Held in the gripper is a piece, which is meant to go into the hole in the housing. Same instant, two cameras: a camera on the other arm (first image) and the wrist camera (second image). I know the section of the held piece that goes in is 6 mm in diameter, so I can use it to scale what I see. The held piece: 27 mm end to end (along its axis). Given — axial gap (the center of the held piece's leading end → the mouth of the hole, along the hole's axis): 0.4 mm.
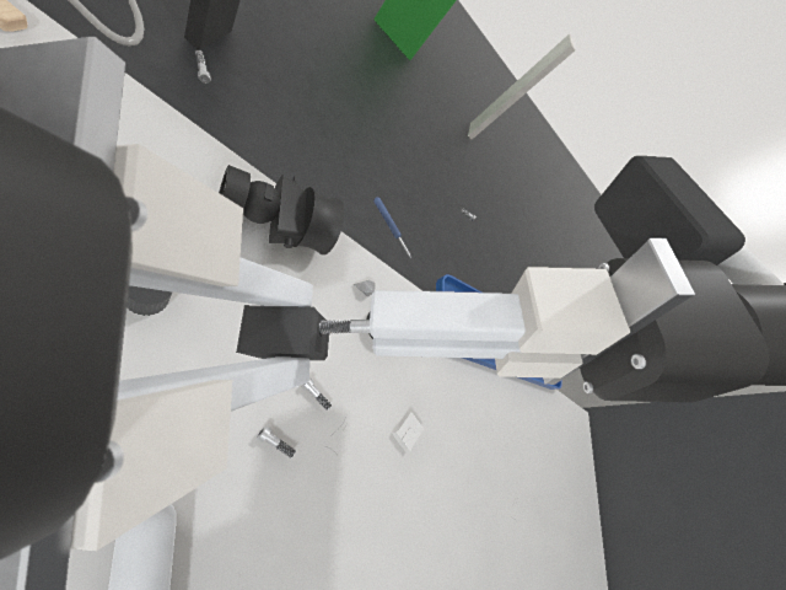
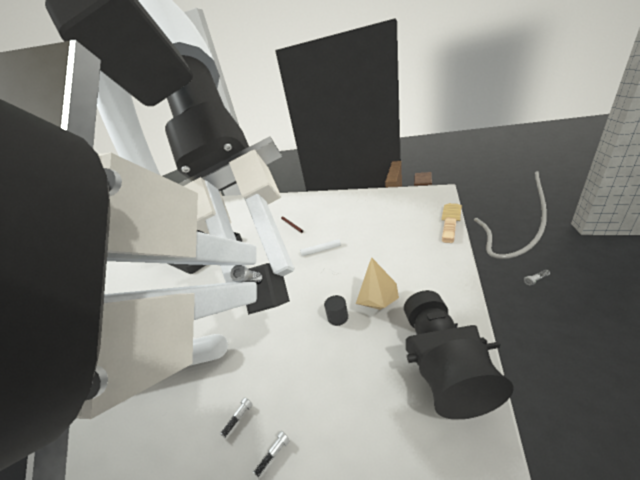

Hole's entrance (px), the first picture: (321, 329)
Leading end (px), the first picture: (321, 327)
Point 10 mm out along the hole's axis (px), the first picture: (344, 329)
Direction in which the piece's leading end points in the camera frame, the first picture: [-1.00, 0.03, 0.08]
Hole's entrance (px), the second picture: (257, 279)
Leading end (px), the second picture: (257, 277)
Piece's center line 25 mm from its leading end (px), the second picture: (239, 273)
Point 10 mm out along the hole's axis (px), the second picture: (250, 280)
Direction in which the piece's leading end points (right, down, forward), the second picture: [0.14, 0.22, 0.97]
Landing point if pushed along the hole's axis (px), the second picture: (258, 277)
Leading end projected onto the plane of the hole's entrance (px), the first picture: (320, 327)
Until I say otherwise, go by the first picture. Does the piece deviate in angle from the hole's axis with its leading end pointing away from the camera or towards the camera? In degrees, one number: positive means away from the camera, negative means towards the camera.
6
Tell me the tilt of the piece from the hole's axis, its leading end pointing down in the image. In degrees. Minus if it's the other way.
2
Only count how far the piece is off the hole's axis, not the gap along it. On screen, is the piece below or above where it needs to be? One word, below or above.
above
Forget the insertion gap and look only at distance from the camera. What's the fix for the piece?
Move it away from the camera.
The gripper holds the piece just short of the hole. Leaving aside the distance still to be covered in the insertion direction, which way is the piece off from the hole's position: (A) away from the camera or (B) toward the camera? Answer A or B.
B
